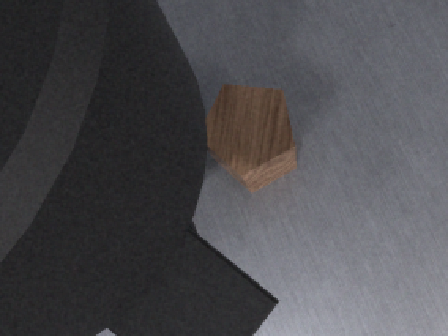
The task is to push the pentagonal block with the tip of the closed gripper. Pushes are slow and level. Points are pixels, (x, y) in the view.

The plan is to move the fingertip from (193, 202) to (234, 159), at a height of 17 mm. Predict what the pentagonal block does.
It slides along with almost no turn.
